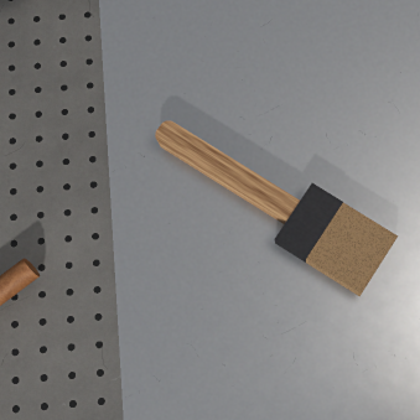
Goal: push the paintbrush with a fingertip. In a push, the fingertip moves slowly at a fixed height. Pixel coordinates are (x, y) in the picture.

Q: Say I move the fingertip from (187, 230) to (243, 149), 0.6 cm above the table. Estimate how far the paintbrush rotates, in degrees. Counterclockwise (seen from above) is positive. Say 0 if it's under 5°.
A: -22

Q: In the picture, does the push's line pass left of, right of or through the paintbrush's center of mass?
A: Left of it

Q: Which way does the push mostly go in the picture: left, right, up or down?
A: up
